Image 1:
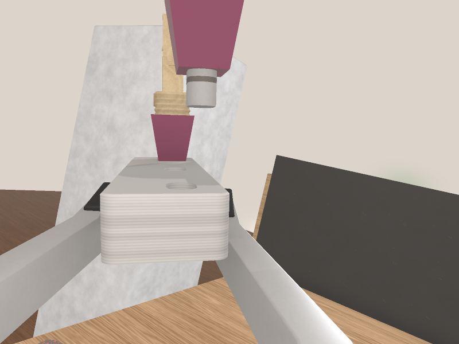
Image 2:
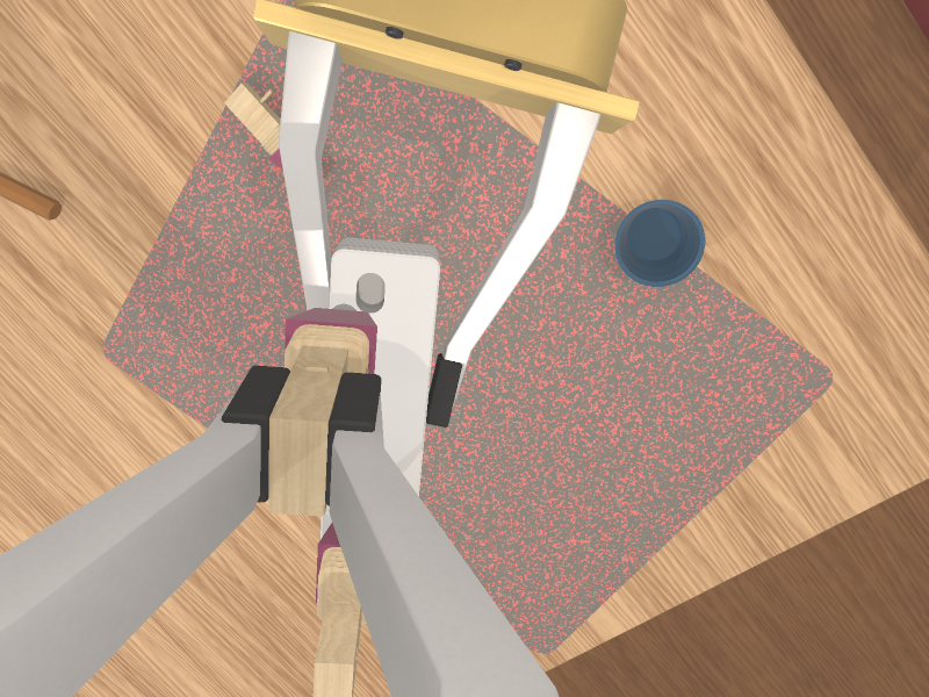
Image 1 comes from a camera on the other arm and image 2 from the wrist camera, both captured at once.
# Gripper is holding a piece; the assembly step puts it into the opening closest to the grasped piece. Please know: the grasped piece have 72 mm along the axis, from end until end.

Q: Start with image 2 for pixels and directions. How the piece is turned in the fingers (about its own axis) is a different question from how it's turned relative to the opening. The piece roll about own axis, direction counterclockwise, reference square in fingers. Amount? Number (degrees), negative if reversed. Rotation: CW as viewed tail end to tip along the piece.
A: 0
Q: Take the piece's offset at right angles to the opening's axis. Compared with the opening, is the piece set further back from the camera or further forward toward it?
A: Further back
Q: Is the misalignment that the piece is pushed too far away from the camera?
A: Yes
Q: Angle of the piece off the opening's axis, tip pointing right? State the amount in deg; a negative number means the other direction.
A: 0
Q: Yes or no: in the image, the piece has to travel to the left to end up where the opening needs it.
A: No
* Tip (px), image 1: [200, 106]
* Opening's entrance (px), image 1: [181, 185]
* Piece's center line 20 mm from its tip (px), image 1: [202, 26]
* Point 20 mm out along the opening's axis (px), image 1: [181, 107]
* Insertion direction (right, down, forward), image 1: [-0.03, 0.99, 0.13]
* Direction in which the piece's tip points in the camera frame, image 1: [-0.03, 0.99, 0.13]
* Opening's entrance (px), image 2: [370, 293]
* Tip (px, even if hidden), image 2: [344, 324]
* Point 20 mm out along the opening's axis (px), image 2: [365, 315]
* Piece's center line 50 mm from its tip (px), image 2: [316, 409]
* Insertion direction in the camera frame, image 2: [-0.06, -0.36, 0.93]
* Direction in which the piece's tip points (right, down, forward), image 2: [-0.06, -0.36, 0.93]
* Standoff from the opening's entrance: 21 mm
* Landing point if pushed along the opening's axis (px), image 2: [351, 301]
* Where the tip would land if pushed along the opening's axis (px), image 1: [199, 184]
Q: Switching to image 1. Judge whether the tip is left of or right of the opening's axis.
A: Right
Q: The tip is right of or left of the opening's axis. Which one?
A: Right
